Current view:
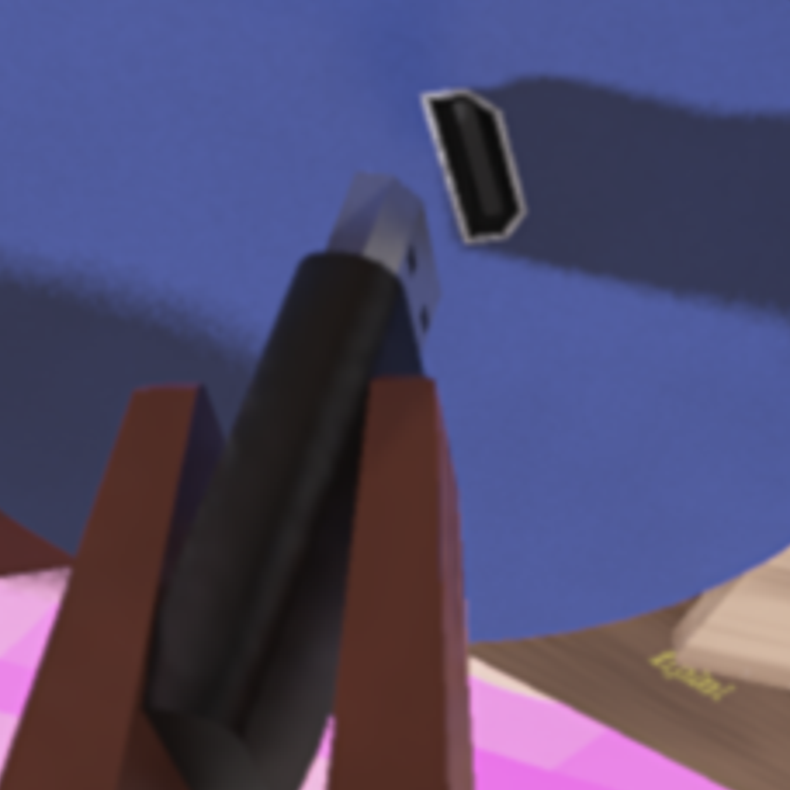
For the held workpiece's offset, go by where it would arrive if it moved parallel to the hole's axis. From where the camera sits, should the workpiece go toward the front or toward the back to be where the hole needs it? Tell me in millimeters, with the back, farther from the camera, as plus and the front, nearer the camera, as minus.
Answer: +0.8 mm

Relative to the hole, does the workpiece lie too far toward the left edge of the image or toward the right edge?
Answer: It lies too far toward the left edge.

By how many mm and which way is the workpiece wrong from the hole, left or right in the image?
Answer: 5.3 mm left

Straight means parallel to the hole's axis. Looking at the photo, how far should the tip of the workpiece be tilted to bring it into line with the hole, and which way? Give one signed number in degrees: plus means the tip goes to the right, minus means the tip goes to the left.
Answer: -13°

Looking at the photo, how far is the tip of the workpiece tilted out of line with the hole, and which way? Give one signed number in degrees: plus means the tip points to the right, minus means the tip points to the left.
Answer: 13°

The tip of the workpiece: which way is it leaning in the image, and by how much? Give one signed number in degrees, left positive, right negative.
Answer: -13°

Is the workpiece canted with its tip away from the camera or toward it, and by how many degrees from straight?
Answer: Tip toward the camera, 5°

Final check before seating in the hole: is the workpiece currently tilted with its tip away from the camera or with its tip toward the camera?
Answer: It is tilted with its tip 5° toward the camera.

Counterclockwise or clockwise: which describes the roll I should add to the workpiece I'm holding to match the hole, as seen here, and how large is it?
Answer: Counterclockwise, 6°.
